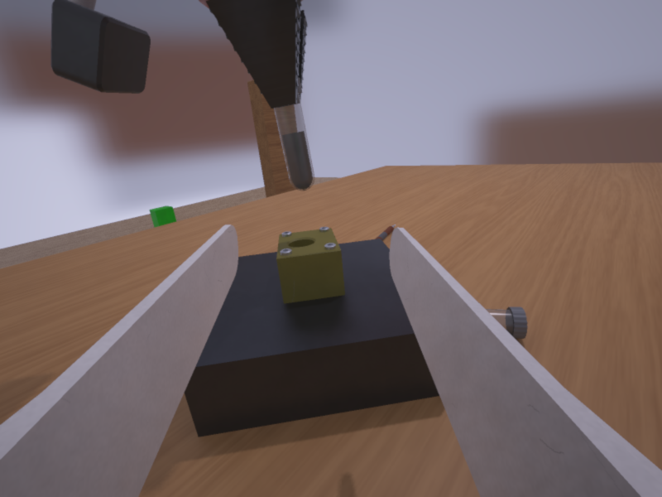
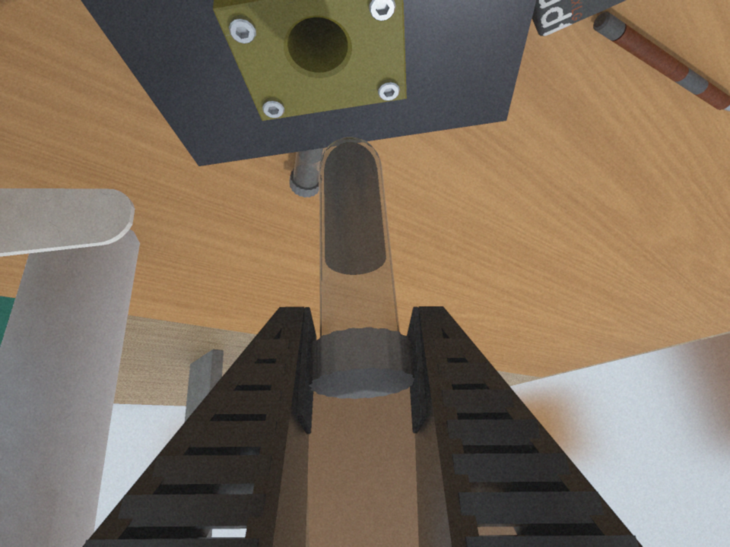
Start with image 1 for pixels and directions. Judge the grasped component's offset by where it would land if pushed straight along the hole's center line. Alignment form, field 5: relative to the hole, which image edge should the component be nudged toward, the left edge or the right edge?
Left edge

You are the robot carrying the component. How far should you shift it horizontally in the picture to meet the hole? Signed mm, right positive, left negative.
-6 mm

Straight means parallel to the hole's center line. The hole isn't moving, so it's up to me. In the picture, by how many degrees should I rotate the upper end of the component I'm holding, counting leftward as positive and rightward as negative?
-5°

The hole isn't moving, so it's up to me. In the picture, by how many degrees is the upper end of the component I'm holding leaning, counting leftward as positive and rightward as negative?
5°

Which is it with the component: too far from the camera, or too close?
Too far from the camera, 6 mm.

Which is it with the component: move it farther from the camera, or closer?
Move it closer to the camera, 6 mm.

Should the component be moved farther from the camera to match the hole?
No
